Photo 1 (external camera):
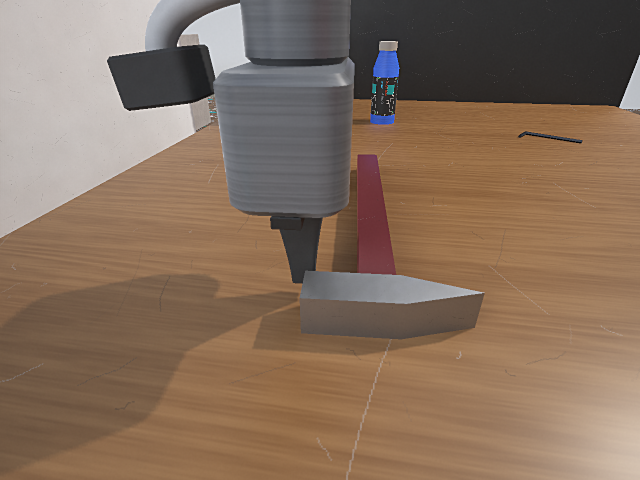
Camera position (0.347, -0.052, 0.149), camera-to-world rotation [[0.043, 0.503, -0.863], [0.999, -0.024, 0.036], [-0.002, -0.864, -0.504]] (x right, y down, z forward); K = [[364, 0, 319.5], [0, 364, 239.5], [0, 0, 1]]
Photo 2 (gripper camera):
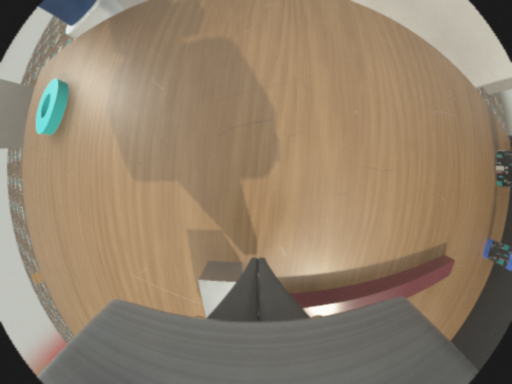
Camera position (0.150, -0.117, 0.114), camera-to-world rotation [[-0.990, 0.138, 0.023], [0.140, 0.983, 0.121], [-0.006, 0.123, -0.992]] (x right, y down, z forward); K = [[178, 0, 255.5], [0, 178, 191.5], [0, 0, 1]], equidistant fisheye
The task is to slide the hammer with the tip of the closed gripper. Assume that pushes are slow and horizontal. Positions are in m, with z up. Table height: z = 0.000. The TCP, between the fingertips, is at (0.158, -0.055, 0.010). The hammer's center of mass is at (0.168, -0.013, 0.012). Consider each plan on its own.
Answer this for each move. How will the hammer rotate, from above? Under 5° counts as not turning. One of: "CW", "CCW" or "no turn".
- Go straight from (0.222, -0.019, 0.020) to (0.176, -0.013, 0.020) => no turn
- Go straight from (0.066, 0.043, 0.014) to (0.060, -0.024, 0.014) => CCW
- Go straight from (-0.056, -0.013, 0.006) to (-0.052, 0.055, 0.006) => CW
